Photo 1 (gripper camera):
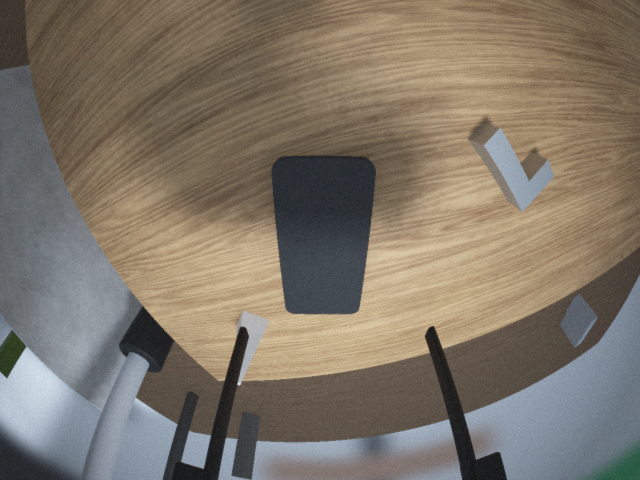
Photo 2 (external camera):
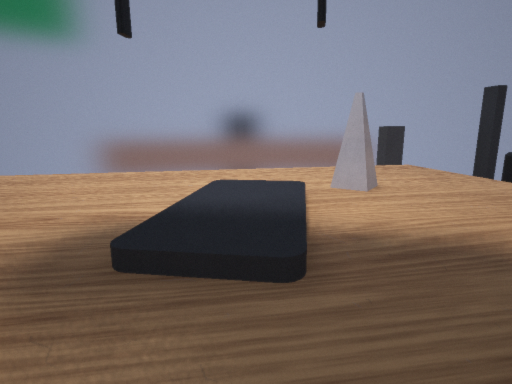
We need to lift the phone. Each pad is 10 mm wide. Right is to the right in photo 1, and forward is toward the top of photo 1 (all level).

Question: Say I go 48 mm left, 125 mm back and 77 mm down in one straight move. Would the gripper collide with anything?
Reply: Yes.
